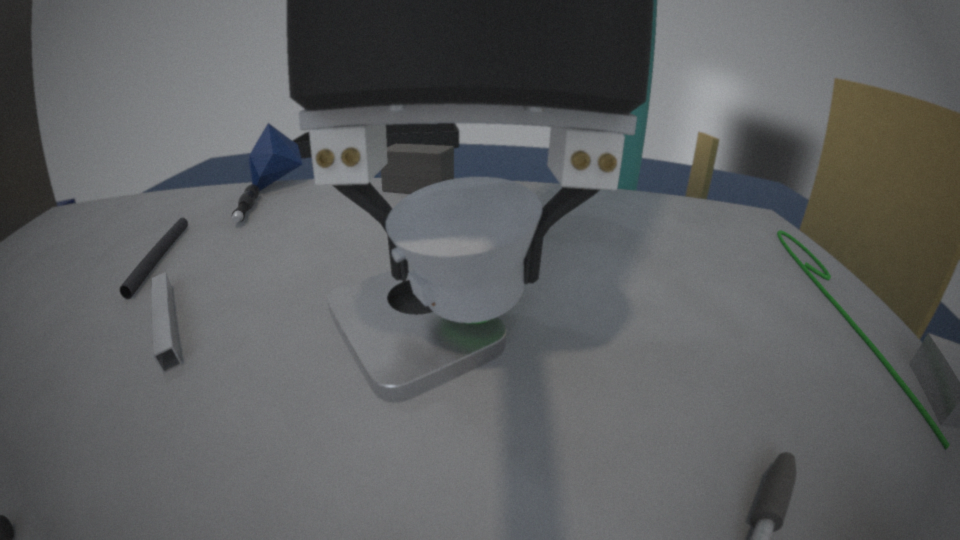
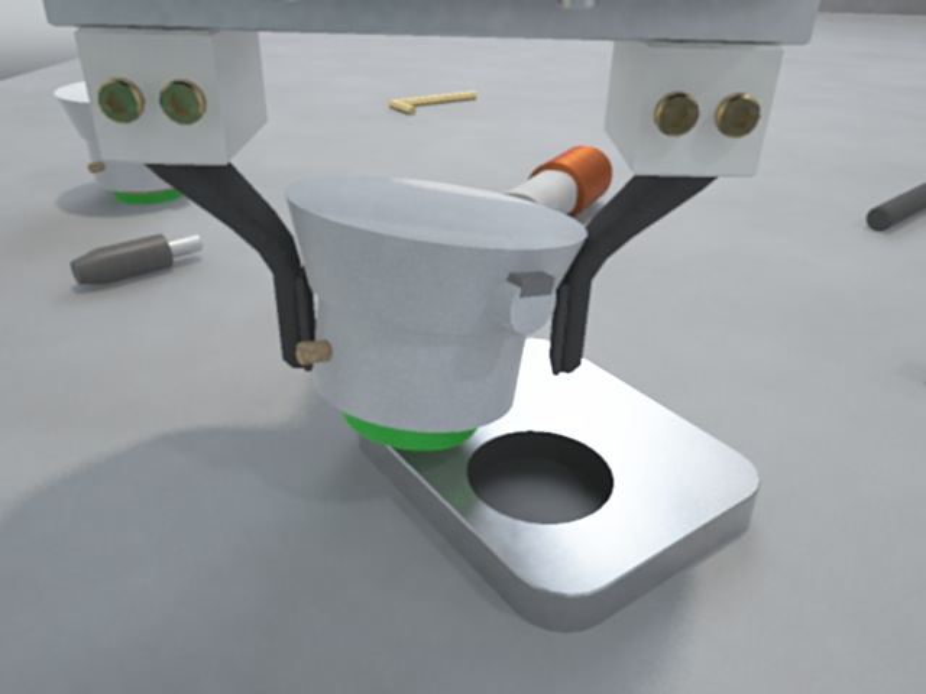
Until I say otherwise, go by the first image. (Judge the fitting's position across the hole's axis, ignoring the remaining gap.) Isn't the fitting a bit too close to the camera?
Yes
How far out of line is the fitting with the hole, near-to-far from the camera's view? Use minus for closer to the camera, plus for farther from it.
-11.5 mm
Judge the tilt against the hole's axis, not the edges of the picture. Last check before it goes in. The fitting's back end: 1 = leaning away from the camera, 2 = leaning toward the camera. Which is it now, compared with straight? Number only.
2
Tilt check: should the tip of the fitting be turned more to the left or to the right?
left
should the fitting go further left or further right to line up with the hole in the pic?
further left
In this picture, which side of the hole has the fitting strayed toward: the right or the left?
It has strayed toward the right.
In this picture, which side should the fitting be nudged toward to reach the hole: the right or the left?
It should be nudged toward the left.
